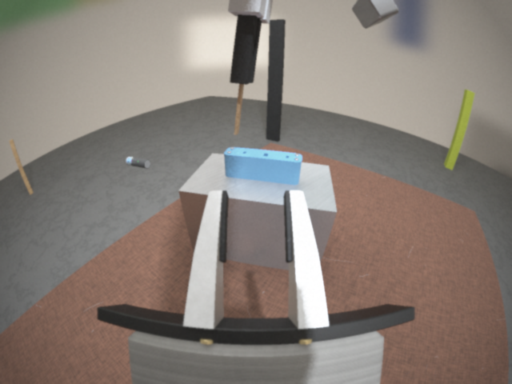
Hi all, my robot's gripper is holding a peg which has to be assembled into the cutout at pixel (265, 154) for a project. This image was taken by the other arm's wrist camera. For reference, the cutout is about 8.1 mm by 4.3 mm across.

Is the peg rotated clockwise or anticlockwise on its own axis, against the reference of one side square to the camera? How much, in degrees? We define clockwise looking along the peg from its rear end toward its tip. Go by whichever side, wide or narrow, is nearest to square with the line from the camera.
Unclear from this view: somewhere between 67° clockwise and 6° anticlockwise. A closer look or another angle would help.
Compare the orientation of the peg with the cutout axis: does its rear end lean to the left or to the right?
Right
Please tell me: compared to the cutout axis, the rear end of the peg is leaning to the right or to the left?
Right
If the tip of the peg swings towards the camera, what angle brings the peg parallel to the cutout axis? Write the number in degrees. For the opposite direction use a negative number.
+1
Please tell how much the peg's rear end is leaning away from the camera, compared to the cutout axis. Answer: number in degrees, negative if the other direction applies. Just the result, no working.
-1
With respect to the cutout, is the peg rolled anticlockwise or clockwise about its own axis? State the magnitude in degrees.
Hard to tell from this view: probably between 29° clockwise and 44° anticlockwise. A closer look or another angle would help.
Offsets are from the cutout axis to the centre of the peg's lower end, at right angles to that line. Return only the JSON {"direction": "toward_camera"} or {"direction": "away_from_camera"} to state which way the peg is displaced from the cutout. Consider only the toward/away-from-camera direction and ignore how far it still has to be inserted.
{"direction": "away_from_camera"}
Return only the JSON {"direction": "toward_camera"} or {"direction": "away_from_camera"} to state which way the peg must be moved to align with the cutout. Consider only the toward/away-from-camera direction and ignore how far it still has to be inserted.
{"direction": "toward_camera"}
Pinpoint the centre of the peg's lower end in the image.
(236, 133)
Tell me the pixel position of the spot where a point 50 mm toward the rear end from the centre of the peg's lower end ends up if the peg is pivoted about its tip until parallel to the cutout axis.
(235, 89)
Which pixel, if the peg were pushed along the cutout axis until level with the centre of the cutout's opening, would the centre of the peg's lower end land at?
(236, 145)
